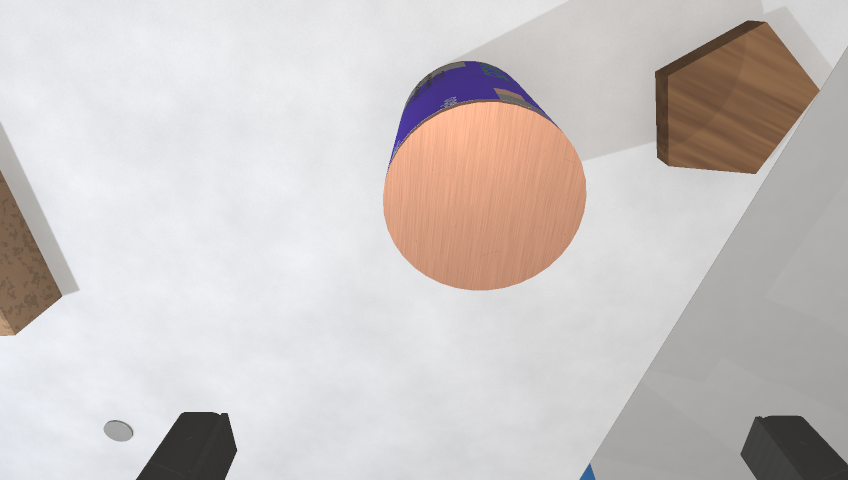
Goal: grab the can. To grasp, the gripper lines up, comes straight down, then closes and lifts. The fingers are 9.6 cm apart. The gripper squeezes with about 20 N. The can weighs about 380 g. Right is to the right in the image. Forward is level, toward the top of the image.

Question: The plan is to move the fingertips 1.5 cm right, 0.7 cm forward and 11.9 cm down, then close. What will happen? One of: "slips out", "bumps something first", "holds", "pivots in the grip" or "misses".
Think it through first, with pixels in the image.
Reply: Open fingertips: (375, 180) and (618, 180)
Their height above the table: 9.2 cm
Way in: clear.
The fingers overlap it by 1.8 cm from their tips.
Width at the pads: 7.3 cm
Once gripped, the pads press on it head-on.
Weight: about 380 g
Center of mass: (473, 159), 0.5 cm horizontally from the middle of where it's gripped
The pads can hold that.
Answer: holds

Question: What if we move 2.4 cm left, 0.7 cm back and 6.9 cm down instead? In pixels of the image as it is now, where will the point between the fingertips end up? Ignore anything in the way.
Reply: (391, 275)

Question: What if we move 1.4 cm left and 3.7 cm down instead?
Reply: (419, 316)

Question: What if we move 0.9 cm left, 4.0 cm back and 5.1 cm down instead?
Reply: (435, 394)

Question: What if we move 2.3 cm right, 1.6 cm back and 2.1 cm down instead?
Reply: (571, 414)

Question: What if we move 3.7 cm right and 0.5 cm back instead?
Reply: (681, 453)

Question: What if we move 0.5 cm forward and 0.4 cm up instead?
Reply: (491, 433)
